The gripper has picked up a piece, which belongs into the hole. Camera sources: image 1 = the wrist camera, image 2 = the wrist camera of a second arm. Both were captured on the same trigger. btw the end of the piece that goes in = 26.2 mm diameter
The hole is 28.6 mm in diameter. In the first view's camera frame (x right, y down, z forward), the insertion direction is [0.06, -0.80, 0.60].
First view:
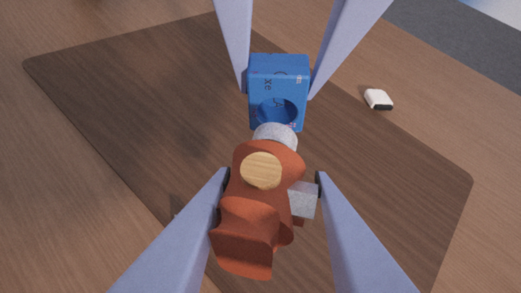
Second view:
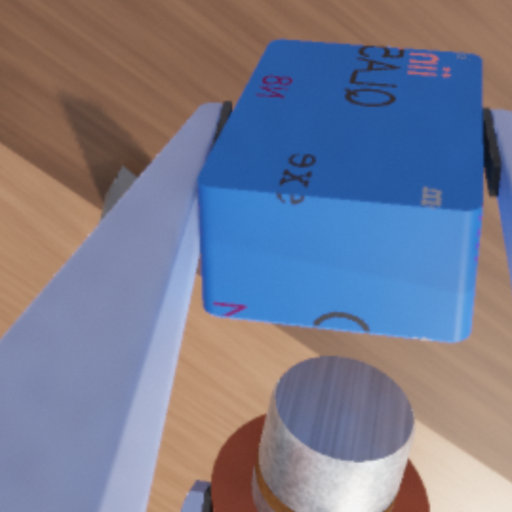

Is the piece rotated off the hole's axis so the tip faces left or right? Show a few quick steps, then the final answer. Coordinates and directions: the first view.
Tip at (276, 136)
50 mm back along its center line: (255, 211)
If it were straight, that would be at (273, 215)
The difference has a component of 18.0 px left
At about 2.03 px/mm, that's 18.0 / 2.03 = 8.9 mm
Its tail end leans asin(8.9 / 50) = 10° that way, so its tip points right
So: right

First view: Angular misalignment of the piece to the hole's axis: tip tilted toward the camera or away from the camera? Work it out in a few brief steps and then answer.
If it were straight, the piece would be seen about 51° from end-on
It's seen about 50° from end-on
Its tail end leans 51 - 50 = 1° toward the camera, so its tip points away from the camera
So: away

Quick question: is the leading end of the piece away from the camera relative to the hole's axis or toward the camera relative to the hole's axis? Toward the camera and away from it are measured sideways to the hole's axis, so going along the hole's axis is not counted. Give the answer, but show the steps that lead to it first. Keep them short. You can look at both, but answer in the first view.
The first view: tip at (276, 136), hole at (276, 113)
The second view: tip at (344, 405), hole at (359, 212)
Let g be the gap along the axis, d the offset away from the first view's camera, and s the offset to the right in the first view
s ≈ 0.1 mm
In the first view it looks 13.7 mm out along the axis: 0.73 g + 0.69 d = 13.7
In the second view it looks 33.6 mm out along the axis: 0.84 g - 0.54 d + 0.06 s = 33.6
Solving: g = 31.4 mm, d = -13.4 mm
So: toward
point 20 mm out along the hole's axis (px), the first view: (275, 136)
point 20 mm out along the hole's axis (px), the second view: (356, 304)
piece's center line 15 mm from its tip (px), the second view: (328, 468)
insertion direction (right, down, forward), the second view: [0.02, -0.92, -0.39]
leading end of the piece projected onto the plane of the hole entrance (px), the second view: (349, 256)
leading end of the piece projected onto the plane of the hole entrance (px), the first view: (277, 99)
